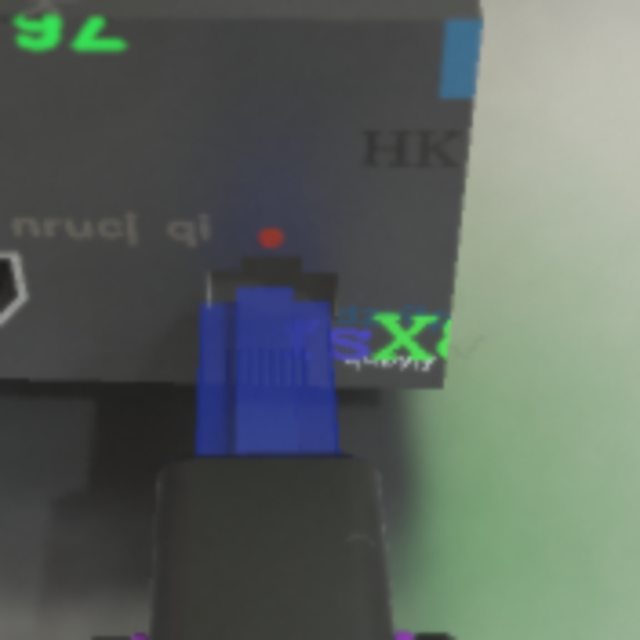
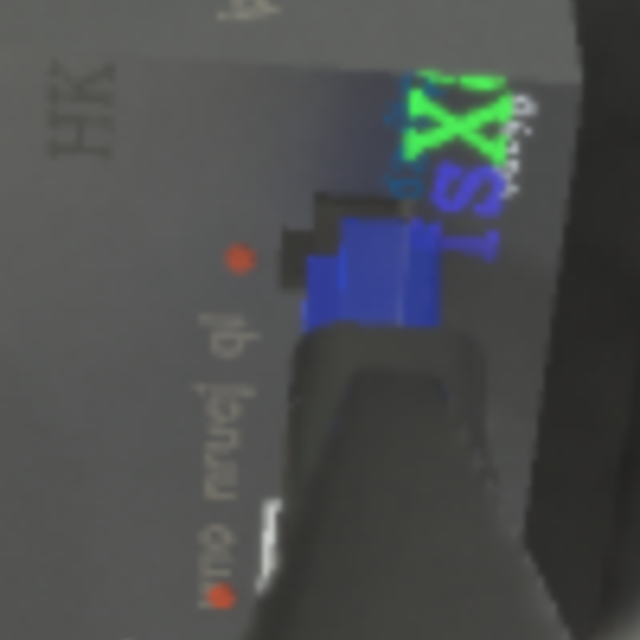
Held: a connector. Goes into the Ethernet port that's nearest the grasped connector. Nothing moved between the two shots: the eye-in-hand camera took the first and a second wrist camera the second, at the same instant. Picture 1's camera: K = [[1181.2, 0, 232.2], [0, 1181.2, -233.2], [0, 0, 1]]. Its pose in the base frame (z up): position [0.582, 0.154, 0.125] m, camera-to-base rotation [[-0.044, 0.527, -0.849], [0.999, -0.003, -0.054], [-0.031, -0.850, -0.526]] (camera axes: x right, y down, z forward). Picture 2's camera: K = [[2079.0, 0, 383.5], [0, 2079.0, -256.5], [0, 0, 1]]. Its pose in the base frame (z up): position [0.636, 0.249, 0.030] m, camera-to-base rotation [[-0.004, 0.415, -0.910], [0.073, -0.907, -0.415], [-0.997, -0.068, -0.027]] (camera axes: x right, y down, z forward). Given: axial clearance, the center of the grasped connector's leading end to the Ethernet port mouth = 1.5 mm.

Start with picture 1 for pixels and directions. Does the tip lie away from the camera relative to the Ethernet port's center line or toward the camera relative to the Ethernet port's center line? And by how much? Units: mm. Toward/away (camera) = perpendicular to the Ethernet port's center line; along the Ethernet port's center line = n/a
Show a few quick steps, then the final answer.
Picture 1: tip at (265, 322), Ethernet port at (272, 295)
Picture 2: tip at (383, 286), Ethernet port at (358, 264)
Let g be the gap along the axis, d the offset away from picture 1's camera, and s the offset to the right in picture 1
s ≈ -0.6 mm
In picture 1 it looks 2.3 mm out along the axis: 0.83 g + 0.56 d = 2.3
In picture 2 it looks 1.8 mm across the axis (right is positive): 1.0 d + 0.08 s = 1.8
Solving: g = 1.5 mm, d = 1.8 mm
=> Away, 1.8 mm
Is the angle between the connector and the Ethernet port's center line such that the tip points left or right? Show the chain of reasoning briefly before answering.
Tip at (265, 322)
20 mm back along its center line: (270, 559)
If it were straight, that would be at (259, 559)
The difference has a component of 10.1 px right
At about 12.83 px/mm, that's 10.1 / 12.83 = 0.8 mm
Its back end leans asin(0.8 / 20) = 2° that way, so its tip points left
=> Left
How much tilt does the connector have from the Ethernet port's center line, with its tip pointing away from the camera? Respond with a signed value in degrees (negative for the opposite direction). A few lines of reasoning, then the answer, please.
If it were straight, the connector would be seen about 57° from end-on
It's seen about 57° from end-on
Its back end leans 57 - 57 = 0°
=> 0
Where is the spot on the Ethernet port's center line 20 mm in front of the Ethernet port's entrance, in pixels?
(268, 527)
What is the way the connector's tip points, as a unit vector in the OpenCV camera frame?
[0.00, -0.53, 0.85]
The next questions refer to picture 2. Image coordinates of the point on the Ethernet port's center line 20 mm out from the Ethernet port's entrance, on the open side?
(354, 466)
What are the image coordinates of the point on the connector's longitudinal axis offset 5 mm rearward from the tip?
(383, 331)
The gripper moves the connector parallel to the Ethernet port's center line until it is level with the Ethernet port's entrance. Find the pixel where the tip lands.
(383, 273)
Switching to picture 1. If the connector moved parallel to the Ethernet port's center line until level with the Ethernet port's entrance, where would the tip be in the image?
(265, 307)
